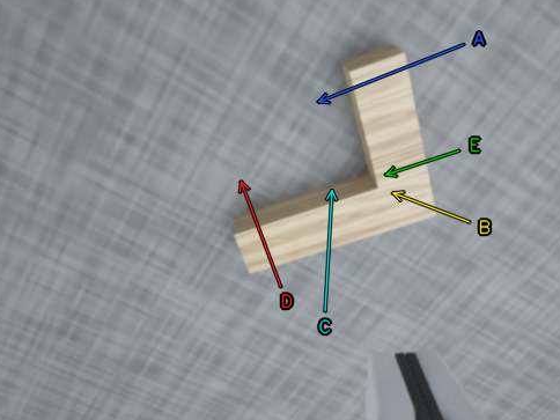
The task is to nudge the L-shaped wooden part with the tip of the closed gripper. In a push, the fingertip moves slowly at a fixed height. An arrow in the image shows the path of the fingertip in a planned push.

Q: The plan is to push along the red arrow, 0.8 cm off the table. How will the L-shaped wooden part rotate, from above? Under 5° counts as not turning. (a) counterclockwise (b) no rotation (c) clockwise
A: c
